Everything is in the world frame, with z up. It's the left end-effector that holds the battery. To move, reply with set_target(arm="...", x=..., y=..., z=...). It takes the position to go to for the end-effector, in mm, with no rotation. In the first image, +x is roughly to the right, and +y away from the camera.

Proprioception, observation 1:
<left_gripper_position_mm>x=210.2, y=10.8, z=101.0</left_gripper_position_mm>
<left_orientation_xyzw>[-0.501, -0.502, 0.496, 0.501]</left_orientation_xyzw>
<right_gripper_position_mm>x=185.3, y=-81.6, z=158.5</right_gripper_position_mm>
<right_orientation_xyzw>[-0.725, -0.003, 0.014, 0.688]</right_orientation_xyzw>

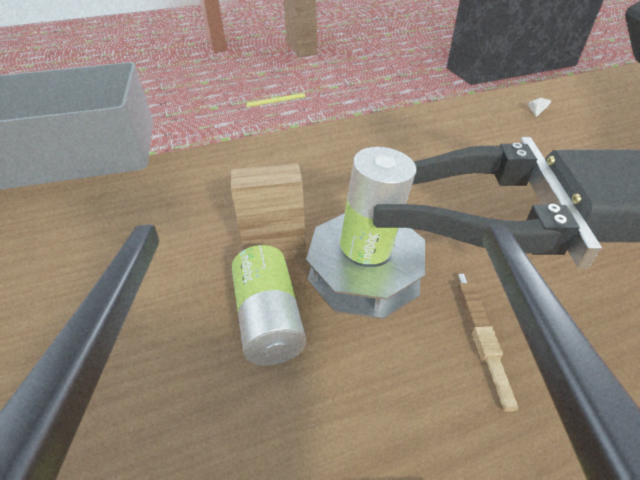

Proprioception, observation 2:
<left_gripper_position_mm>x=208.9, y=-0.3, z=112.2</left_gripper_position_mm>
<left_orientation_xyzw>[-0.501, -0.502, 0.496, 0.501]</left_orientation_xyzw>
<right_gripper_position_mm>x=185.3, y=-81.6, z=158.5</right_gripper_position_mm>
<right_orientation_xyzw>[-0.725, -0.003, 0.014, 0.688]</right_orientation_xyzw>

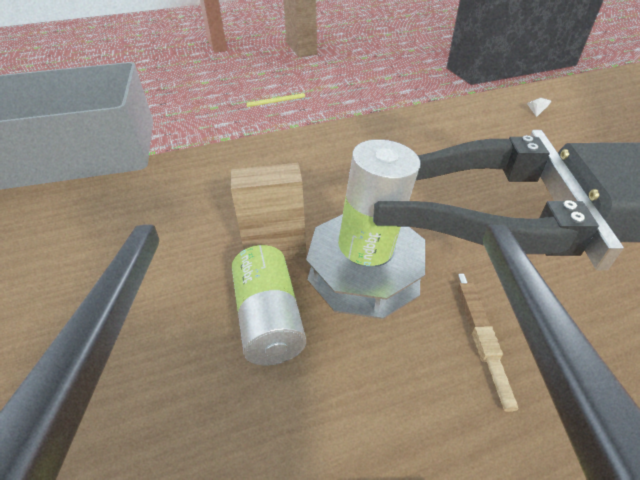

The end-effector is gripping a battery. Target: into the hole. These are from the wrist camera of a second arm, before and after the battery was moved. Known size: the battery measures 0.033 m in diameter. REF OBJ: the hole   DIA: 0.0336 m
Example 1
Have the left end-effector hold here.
set_target(arm="left", x=208.9, y=-0.3, z=112.2)
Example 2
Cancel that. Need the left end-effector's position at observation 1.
x=210.2, y=10.8, z=101.0
